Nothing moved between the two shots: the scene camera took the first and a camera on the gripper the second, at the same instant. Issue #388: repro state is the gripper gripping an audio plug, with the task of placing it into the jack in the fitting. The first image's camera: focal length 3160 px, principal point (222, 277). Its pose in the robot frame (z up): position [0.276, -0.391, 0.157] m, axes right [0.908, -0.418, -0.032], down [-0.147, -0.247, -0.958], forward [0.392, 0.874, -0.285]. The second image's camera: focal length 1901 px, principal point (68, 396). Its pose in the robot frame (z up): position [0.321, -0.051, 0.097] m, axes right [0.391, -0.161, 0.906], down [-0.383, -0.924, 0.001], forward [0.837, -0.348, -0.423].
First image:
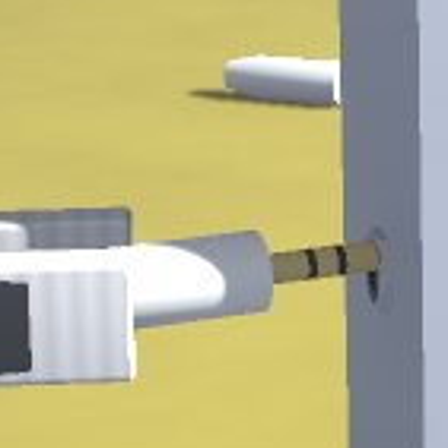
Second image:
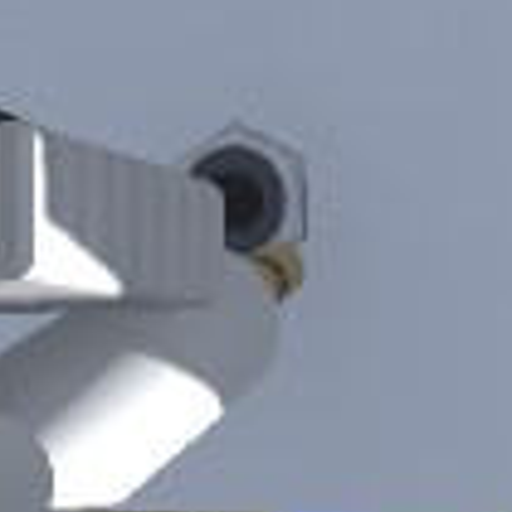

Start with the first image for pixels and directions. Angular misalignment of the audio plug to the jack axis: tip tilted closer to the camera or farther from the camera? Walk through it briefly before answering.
If it were straight, the audio plug would be seen about 80° from end-on
It's seen about 70° from end-on
Its back end leans 80 - 70 = 10° closer to the camera, so its tip points farther from the camera
Answer: farther

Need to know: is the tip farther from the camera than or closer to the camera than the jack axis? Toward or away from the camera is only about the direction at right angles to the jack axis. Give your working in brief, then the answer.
The first image: tip at (376, 255), jack at (372, 271)
The second image: tip at (280, 267), jack at (233, 201)
Let g be the gap along the axis, d the offset away from the first image's camera, and s the offset downward in the first image
s ≈ -1.8 mm
In the first image it looks -0.6 mm out along the axis: 0.98 g + 0.18 d = -0.6
In the second image it looks 4.4 mm across the axis (down is positive): -0.96 d + 0.28 s = 4.4
Solving: g = 0.3 mm, d = -5.1 mm
Answer: closer

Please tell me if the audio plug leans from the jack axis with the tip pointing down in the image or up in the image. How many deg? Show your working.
Tip at (376, 255)
20 mm back along its center line: (207, 277)
If it were straight, that would be at (200, 268)
The difference has a component of 10.2 px down in the image
At about 8.96 px/mm, that's 10.2 / 8.96 = 1.1 mm
Its back end leans asin(1.1 / 20) = 3° that way, so its tip points up in the image
Answer: 3° up

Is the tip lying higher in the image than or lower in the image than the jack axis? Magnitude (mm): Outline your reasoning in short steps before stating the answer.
Tip at (376, 255), jack at (372, 271)
Gap along the axis ≈ 0.3 mm
Pushed straight in, it lands at (379, 255)
Its miss has a component of 15.7 px up in the image
Scale that way ≈ 8.79 px/mm
Offset = 15.7 / 8.79 = 1.8 mm
Answer: 1.8 mm higher
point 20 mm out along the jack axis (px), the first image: (198, 284)
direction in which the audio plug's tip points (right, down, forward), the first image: [0.95, -0.13, 0.30]
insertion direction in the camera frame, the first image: [0.99, -0.07, 0.13]
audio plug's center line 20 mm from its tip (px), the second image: (166, 350)
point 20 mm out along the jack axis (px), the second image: (108, 207)
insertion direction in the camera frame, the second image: [0.42, -0.11, 0.90]
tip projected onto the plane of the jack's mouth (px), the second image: (282, 267)

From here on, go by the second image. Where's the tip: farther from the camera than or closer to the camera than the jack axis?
closer

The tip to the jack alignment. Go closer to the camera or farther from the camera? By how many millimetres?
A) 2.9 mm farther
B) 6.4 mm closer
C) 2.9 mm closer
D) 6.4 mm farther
A
